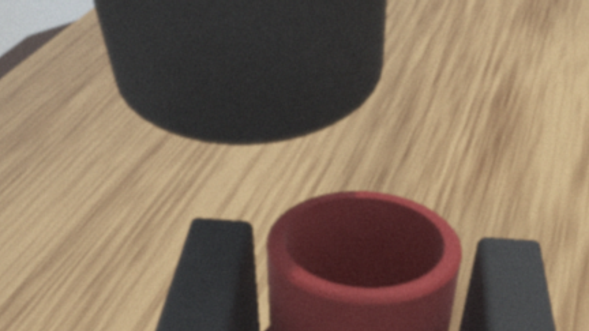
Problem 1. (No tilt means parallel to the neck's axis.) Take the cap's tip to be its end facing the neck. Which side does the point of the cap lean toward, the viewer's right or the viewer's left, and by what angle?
The viewer's right, 2°
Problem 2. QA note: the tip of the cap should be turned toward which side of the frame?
Left
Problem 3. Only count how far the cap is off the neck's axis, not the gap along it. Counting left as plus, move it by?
-11.5 mm
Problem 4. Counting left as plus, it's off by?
11.5 mm
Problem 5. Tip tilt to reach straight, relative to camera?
11° toward the camera.
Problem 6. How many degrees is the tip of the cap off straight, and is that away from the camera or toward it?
11°, away from the camera
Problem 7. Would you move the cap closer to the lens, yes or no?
Yes
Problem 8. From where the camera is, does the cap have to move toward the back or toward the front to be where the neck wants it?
front
